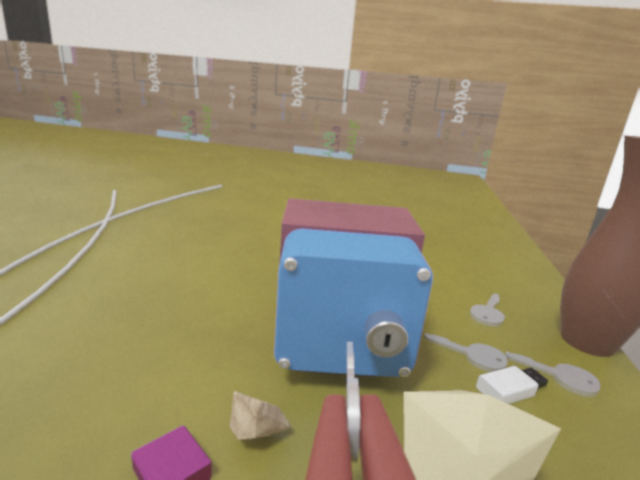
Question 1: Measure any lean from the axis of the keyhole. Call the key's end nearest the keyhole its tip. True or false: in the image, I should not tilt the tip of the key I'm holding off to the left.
False

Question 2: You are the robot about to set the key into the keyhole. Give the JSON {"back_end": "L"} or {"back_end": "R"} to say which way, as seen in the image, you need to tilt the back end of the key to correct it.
{"back_end": "R"}

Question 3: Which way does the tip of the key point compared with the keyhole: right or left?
Right

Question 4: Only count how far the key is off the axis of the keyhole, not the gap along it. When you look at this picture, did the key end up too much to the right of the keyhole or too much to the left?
left

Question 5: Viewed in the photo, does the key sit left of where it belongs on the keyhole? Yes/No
Yes

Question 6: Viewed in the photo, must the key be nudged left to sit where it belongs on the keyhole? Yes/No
No

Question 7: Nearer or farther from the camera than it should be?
nearer
